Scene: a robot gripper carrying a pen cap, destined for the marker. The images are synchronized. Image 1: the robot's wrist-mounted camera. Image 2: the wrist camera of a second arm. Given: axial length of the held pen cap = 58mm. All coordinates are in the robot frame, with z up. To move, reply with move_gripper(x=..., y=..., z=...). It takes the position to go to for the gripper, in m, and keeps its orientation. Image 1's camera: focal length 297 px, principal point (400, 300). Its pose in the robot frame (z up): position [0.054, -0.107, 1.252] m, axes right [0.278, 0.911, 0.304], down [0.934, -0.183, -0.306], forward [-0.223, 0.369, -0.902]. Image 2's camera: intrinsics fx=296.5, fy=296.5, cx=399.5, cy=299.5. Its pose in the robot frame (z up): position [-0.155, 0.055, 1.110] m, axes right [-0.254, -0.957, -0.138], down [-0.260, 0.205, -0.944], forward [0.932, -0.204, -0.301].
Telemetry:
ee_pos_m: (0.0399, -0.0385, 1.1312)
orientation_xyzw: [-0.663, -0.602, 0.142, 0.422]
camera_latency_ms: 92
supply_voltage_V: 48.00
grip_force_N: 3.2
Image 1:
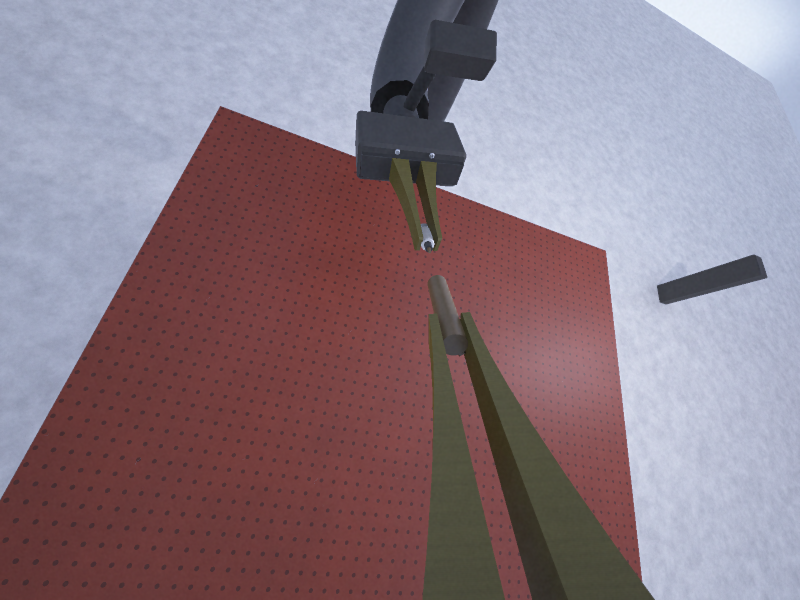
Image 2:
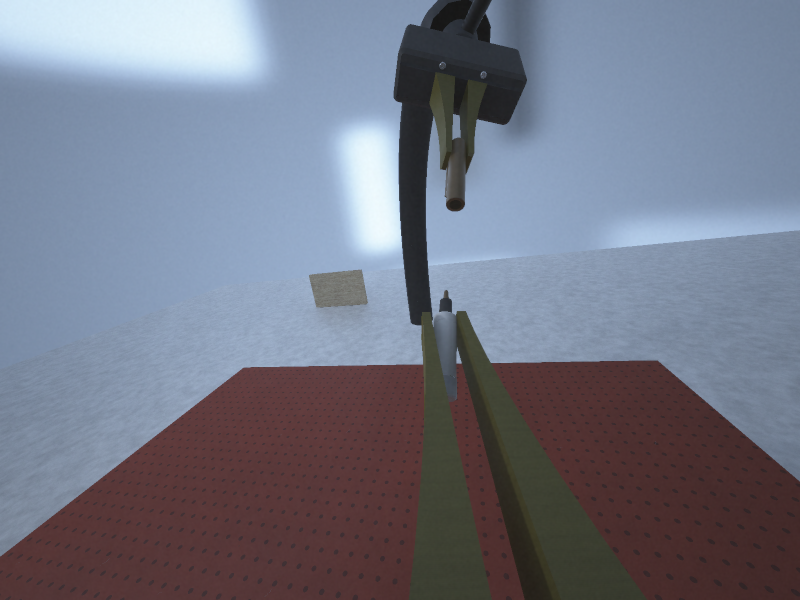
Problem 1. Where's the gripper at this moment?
(0.0399, -0.0385, 1.1312)

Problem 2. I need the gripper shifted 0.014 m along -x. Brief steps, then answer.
Now at (0.0399, -0.0385, 1.1312)
Move by (-0.0140, 0.0000, 0.0000)
x: 0.0399 - 0.0140 = 0.0259
y: -0.0385 + 0.0000 = -0.0385
z: 1.1312 + 0.0000 = 1.1312
=> move_gripper(x=0.0259, y=-0.0385, z=1.1312)
